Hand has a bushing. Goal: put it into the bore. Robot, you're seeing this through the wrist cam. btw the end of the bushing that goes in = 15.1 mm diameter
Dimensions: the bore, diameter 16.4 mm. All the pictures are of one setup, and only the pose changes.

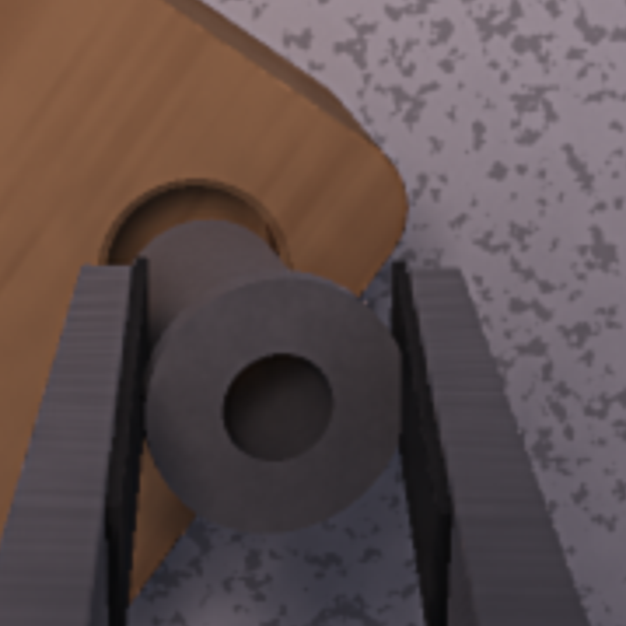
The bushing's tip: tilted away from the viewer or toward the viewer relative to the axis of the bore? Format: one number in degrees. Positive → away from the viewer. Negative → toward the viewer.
-2.8

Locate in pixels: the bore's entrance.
(194, 273)

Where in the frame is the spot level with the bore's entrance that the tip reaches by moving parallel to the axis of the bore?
(194, 272)

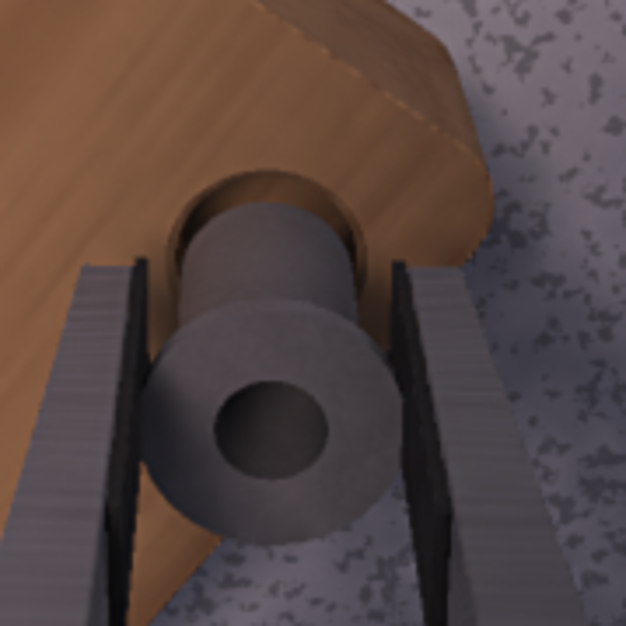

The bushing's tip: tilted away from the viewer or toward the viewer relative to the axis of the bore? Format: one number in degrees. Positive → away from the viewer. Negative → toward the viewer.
0.0

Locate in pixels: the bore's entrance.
(266, 262)

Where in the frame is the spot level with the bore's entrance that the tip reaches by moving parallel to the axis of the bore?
(266, 262)

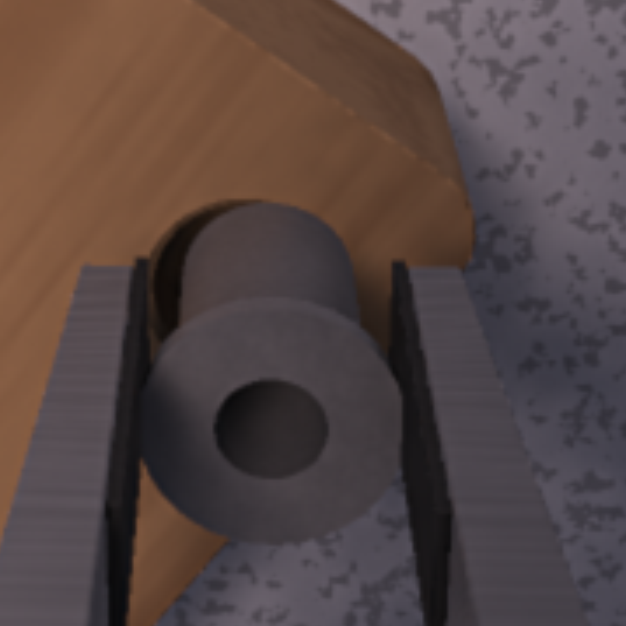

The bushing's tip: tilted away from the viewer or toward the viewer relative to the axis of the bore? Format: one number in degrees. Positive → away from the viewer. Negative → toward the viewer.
0.5

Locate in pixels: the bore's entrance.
(244, 292)

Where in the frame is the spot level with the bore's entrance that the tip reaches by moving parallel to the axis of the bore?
(268, 280)

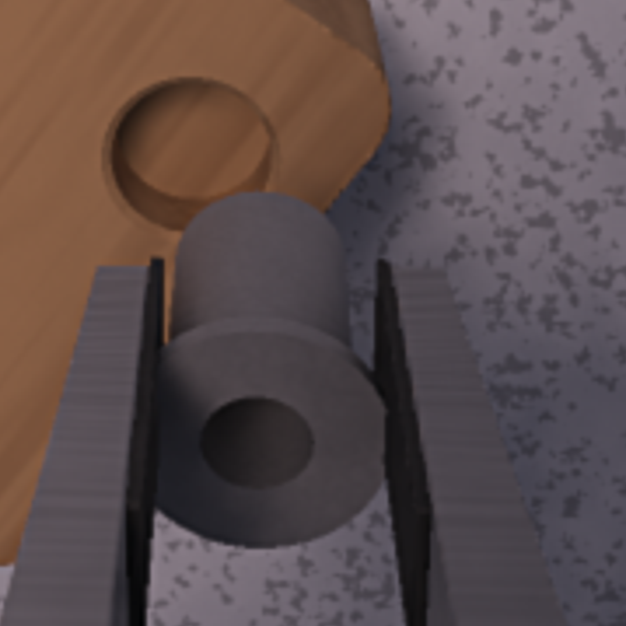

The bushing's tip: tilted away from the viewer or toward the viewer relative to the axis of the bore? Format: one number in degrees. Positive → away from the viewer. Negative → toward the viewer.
-7.3

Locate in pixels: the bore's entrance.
(190, 161)

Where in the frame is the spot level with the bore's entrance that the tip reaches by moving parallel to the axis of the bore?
(258, 160)

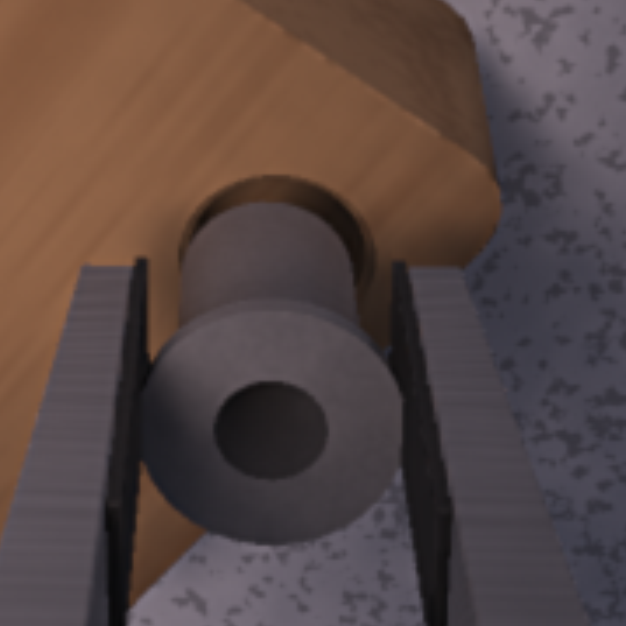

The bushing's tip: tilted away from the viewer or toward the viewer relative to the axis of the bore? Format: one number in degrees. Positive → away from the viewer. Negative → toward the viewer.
8.0

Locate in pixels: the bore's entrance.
(276, 259)

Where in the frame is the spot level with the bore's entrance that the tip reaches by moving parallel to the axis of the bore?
(268, 232)

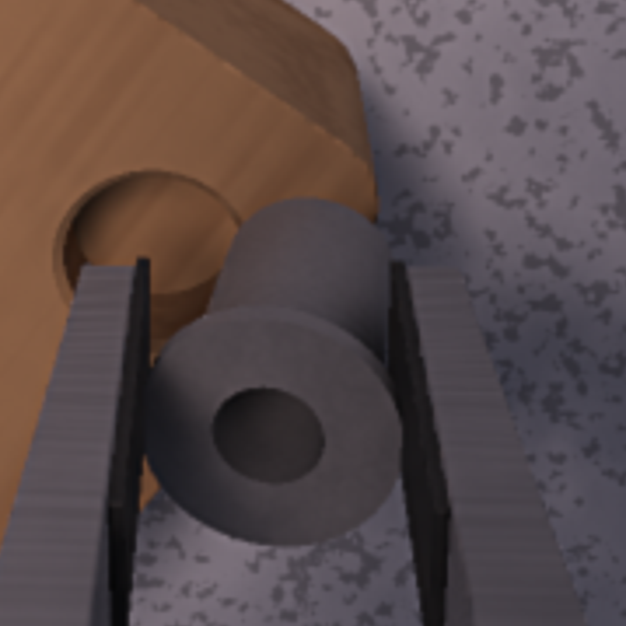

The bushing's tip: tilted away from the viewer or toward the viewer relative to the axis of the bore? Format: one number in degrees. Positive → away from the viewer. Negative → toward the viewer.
-2.9

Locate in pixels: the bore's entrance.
(152, 263)

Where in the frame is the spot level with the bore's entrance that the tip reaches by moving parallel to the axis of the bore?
(310, 260)

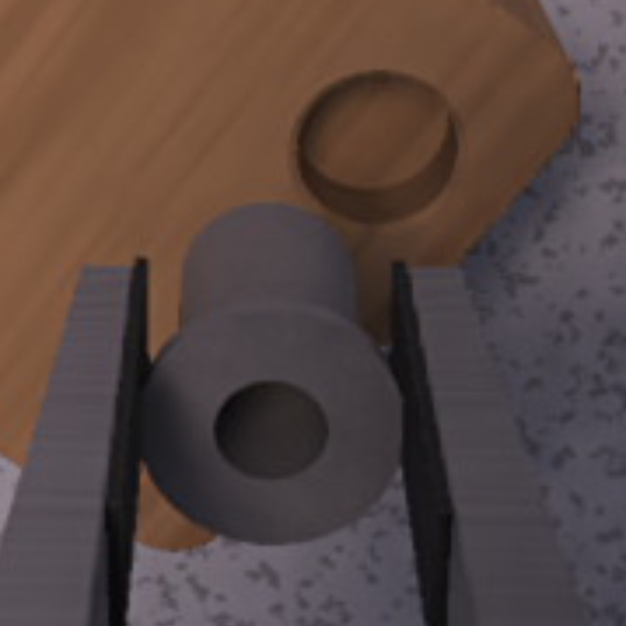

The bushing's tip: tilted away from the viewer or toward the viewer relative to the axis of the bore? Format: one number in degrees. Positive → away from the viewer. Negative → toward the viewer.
-0.1

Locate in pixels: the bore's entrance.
(377, 154)

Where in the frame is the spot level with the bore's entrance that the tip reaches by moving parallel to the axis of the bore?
(262, 156)

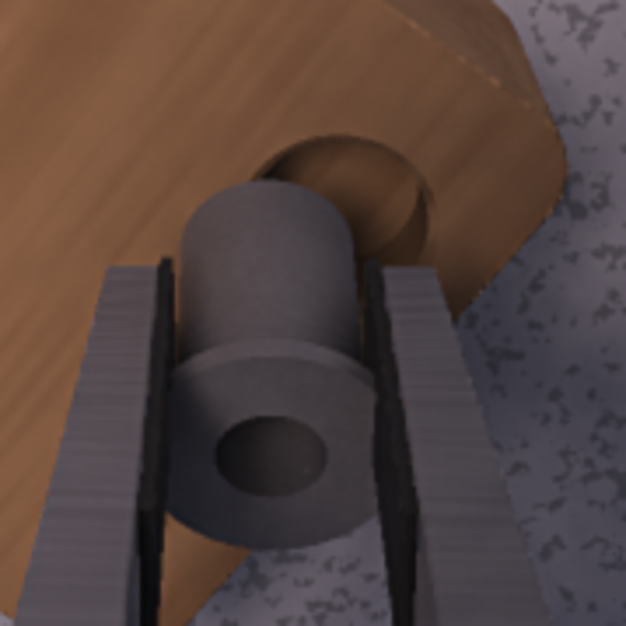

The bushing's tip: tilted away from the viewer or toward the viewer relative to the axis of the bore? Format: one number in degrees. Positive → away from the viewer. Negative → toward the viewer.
-12.6

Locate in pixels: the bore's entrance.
(336, 229)

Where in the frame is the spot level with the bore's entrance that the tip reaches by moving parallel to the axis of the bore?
(265, 231)
